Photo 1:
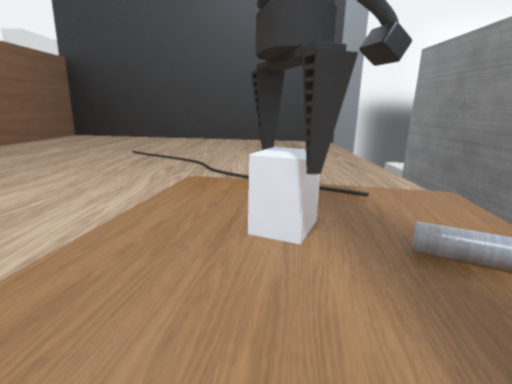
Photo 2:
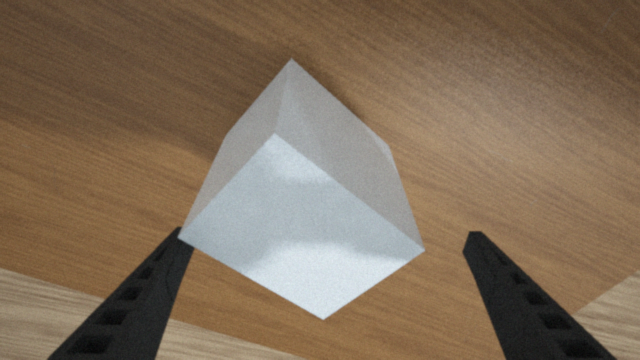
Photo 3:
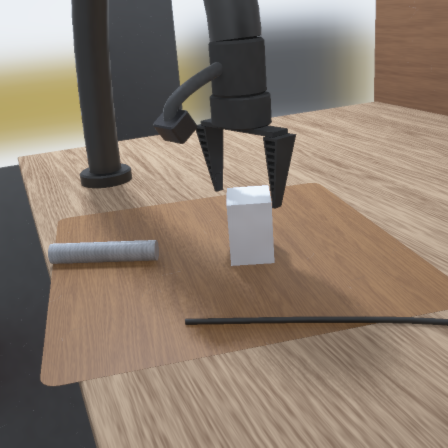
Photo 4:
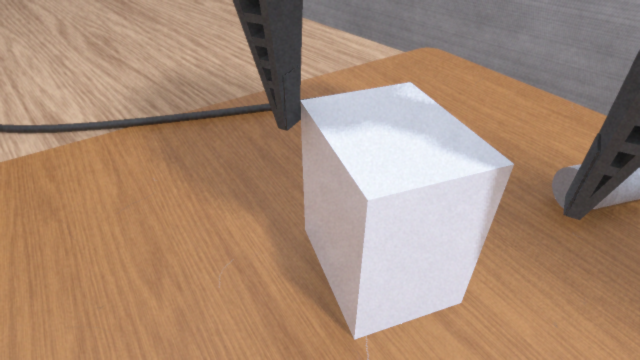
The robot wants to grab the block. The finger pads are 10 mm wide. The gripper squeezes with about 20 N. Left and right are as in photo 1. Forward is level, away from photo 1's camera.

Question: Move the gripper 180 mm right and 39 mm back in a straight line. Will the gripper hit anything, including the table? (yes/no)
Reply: yes
